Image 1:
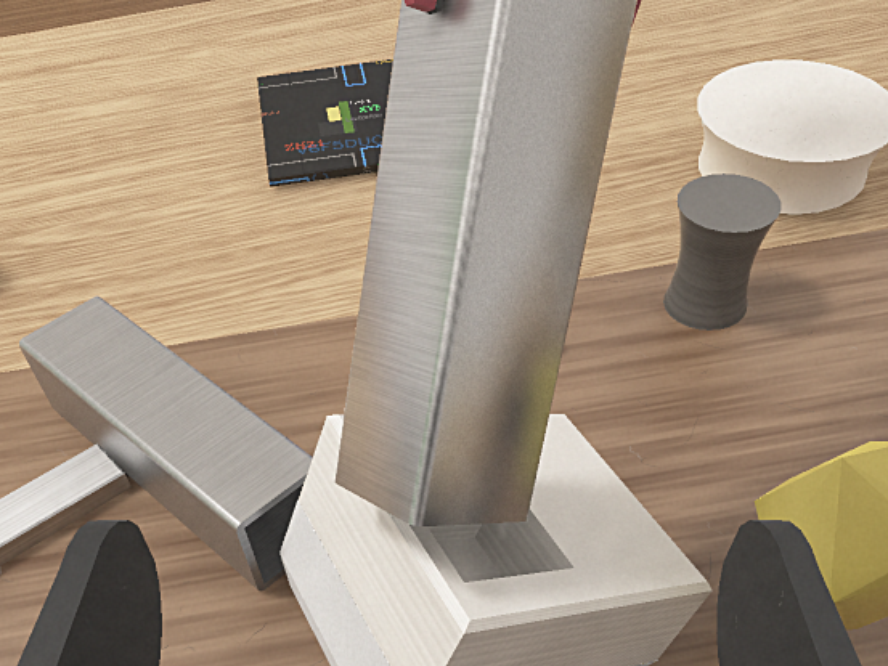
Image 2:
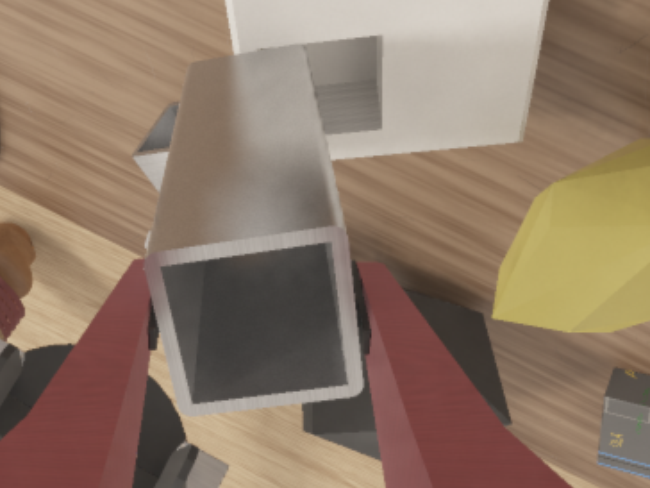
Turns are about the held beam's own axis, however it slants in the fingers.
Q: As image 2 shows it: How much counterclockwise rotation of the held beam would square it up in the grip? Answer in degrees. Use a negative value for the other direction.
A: -10
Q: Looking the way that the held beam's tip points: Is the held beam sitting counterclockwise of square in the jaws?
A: yes
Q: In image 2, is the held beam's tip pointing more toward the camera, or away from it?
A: away
